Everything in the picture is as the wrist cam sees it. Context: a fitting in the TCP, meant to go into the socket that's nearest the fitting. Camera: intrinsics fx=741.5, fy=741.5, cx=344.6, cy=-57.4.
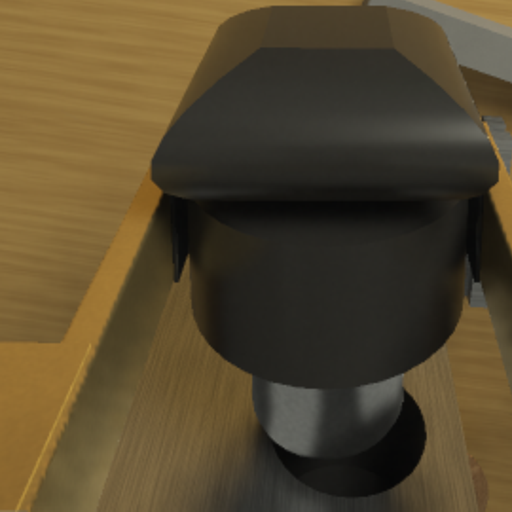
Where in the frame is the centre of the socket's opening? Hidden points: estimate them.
[348, 424]

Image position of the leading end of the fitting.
[327, 396]

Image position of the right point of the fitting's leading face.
[398, 398]

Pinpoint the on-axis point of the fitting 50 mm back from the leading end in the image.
[328, 180]

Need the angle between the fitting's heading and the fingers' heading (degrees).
90 deg

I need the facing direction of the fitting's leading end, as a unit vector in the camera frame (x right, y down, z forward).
[-0.01, 0.98, 0.21]

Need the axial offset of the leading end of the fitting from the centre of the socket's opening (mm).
3.9 mm

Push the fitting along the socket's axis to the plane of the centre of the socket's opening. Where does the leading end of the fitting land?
[327, 412]

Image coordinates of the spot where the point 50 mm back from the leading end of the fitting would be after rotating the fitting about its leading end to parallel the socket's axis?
[338, 179]

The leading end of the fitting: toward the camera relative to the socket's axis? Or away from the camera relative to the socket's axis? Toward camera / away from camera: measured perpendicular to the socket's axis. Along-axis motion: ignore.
away

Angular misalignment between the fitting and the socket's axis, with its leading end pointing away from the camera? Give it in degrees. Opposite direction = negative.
1

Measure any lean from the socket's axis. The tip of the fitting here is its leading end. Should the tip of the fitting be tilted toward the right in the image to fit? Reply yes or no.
no

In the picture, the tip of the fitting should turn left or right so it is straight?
left

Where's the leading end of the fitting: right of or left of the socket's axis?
left

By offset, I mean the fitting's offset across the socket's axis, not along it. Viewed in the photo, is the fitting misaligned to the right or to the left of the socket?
Left

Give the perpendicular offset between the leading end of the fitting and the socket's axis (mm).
5.4 mm
